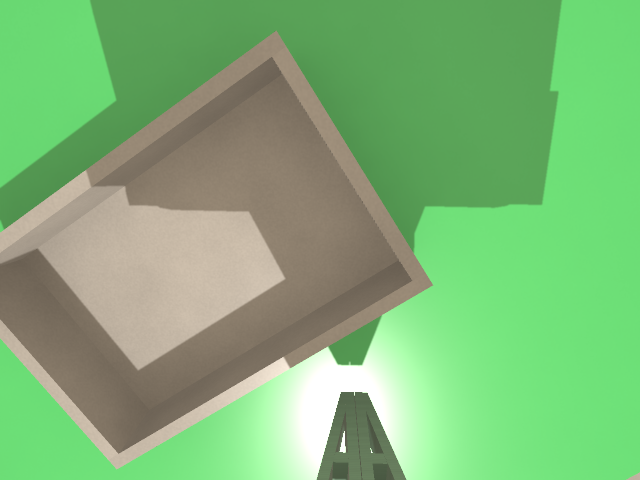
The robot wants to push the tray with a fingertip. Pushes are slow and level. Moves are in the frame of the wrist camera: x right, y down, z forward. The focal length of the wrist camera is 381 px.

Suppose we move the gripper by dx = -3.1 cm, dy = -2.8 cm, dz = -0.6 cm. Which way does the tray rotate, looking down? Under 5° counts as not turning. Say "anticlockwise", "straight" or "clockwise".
straight
